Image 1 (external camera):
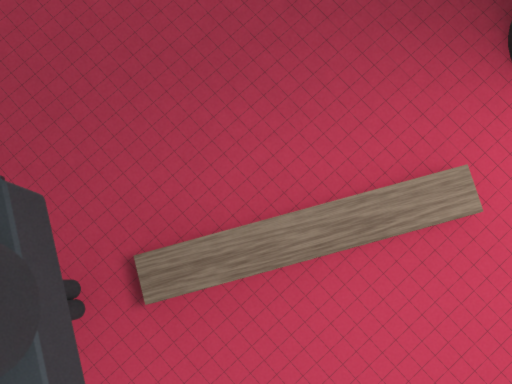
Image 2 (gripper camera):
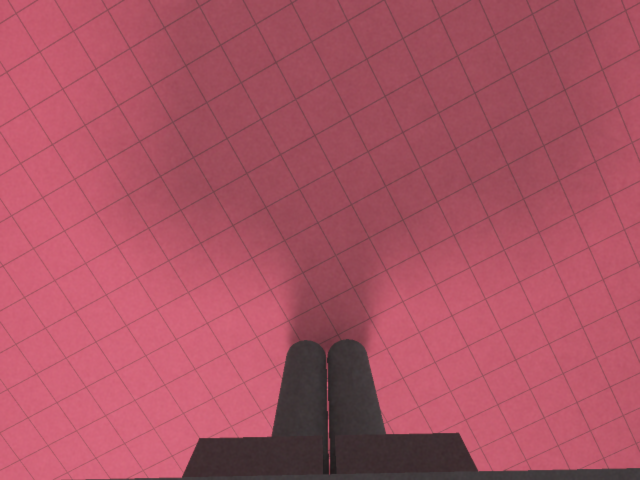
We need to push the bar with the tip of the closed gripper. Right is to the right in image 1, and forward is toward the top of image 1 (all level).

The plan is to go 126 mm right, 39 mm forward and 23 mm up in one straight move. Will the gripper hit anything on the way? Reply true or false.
true
